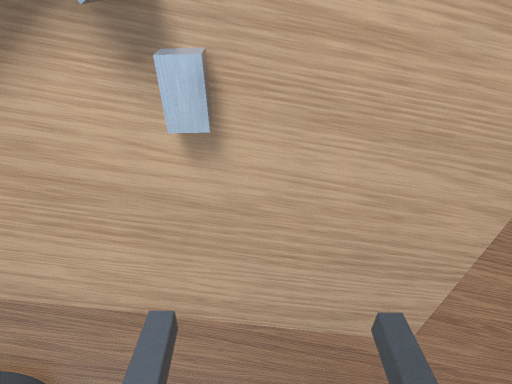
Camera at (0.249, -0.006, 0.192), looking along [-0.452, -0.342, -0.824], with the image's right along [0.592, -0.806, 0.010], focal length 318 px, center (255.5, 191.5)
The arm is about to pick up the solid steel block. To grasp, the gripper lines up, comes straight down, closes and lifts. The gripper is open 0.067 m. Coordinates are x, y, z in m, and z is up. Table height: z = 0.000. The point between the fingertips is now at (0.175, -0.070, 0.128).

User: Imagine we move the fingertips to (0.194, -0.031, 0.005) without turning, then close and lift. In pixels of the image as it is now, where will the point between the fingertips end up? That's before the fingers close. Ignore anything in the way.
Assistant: (231, 94)

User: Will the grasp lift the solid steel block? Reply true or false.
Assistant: false

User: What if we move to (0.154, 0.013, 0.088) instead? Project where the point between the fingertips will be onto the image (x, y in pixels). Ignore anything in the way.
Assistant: (68, 178)
